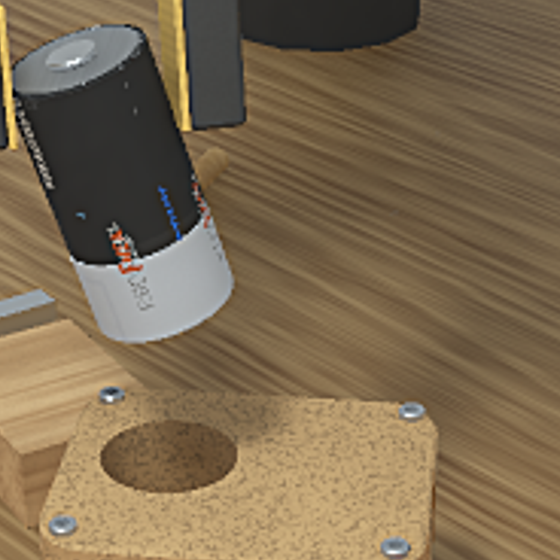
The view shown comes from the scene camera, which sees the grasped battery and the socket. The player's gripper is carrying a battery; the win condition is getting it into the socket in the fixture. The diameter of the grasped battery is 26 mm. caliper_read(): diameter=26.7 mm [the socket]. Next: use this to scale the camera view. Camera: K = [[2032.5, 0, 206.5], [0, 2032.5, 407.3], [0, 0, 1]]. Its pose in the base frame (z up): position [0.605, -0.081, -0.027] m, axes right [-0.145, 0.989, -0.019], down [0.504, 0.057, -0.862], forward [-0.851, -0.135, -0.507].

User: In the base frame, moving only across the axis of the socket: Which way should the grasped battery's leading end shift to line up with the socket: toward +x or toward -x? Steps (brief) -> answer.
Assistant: Move to the right ≈ -0.4 mm, along [-0.18, 0.98, 0.00]
Move further from the camera ≈ 3.9 mm, along [-0.98, -0.18, 0.00]
x: -0.4 × -0.18 + 3.9 × -0.98 = -3.8 mm
So: -x
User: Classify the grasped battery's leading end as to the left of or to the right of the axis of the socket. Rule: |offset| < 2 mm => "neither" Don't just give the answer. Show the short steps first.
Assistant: Tip at (166, 302), socket at (168, 455)
Gap along the axis ≈ 35.2 mm
Pushed straight in, it lands at (171, 466)
Its miss has a component of 2.3 px to the right
Scale that way ≈ 5.22 px/mm
Offset = 2.3 / 5.22 = 0.4 mm
So: neither
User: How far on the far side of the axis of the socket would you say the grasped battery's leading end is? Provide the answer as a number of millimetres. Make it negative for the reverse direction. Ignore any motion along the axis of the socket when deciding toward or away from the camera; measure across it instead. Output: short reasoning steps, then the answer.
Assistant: Tip at (166, 302), socket at (168, 455)
Gap along the axis ≈ 35.2 mm
Pushed straight in, it lands at (171, 466)
Its miss has a component of 10.7 px nearer to the camera
Scale that way ≈ 2.76 px/mm
Offset = 10.7 / 2.76 = 3.9 mm
So: -3.9
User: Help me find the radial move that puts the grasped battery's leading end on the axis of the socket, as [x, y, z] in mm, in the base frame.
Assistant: [-3.7, -1.1, 0.0]
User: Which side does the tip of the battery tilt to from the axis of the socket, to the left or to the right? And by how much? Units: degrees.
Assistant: Right, 17 degrees
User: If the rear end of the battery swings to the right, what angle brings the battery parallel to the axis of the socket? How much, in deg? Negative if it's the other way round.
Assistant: 17
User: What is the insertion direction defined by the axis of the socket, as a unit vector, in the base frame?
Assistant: [0.00, 0.00, -1.00]
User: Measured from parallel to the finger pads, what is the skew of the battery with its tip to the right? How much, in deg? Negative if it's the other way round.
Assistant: 17
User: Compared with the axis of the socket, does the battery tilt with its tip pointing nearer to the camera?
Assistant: No
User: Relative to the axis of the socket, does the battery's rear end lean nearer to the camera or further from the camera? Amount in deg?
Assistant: Nearer, 2 degrees
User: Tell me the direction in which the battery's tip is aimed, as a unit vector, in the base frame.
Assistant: [-0.08, 0.28, -0.96]
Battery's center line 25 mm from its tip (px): (121, 185)
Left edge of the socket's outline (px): (99, 458)
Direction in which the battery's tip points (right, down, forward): [0.30, 0.80, 0.52]
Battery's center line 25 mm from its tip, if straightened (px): (162, 176)
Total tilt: 17 degrees
